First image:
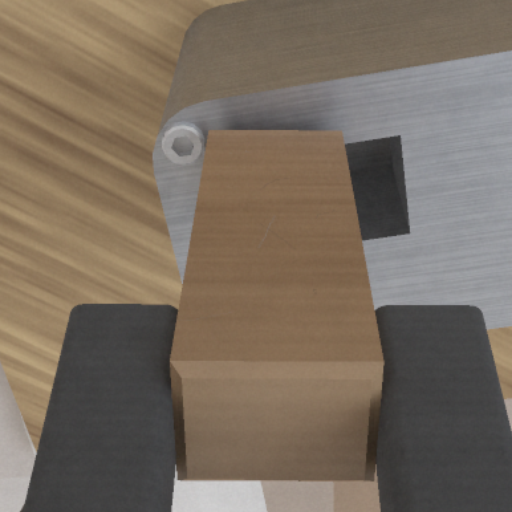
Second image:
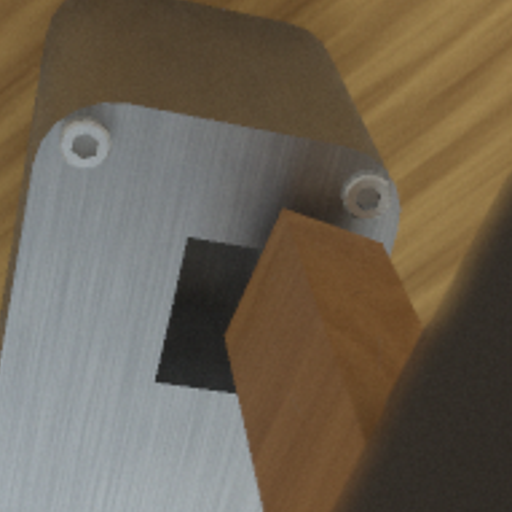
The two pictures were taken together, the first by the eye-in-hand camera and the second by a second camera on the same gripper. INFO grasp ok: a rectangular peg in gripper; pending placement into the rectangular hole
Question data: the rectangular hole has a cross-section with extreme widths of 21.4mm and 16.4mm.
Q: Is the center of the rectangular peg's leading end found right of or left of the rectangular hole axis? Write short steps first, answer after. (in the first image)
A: Leading end at [275, 172], rectangular hole at [335, 196]
Gap along the axis ≈ 3.3 mm
Pushed straight in, it lands at [274, 163]
Its miss has a component of 57.4 px left
Scale that way ≈ 6.67 px/mm
Offset = 57.4 / 6.67 = 8.6 mm
So: left

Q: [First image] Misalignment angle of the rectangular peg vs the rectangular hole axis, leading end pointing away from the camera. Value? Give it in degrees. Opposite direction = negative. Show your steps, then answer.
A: Leading end at [275, 172]
50 mm back along its center line: [275, 368]
If it were straight, that would be at [277, 378]
The difference has a component of 9.2 px towards the camera
At about 8.11 px/mm, that's 9.2 / 8.11 = 1.1 mm
Its tail end leans asin(1.1 / 50) = 1° that way, so its leading end points away from the camera
So: 1

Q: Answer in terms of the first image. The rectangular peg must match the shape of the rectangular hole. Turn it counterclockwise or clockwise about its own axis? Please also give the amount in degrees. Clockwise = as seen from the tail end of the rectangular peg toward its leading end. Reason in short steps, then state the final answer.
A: Across its leading end, its midline runs from [218, 172] to [332, 173]
Matched to the rectangular hole, that would run from [219, 181] to [331, 164]
So it's rolled about 10° clockwise
So: 10° counterclockwise

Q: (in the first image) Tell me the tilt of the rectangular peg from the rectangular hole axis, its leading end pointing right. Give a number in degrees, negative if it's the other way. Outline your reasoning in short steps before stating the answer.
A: Leading end at [275, 172]
50 mm back along its center line: [275, 368]
If it were straight, that would be at [277, 378]
The difference has a component of 0.6 px left
At about 10.01 px/mm, that's 0.6 / 10.01 = 0.1 mm
Its tail end leans asin(0.1 / 50) = 0° that way
So: 0

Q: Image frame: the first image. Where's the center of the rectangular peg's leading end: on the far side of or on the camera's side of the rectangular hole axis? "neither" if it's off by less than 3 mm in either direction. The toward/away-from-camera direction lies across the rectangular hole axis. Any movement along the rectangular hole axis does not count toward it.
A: camera's side

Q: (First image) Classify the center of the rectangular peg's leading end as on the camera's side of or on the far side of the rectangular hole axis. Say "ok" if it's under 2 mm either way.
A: camera's side
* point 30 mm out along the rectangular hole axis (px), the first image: [349, 301]
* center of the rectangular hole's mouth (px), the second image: [232, 321]
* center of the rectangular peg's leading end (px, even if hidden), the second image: [301, 285]
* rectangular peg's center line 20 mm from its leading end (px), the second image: [328, 365]
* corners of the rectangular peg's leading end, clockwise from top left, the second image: [285, 215], [369, 243], [316, 352], [234, 327]
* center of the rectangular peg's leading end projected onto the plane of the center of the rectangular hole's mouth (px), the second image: [298, 274]
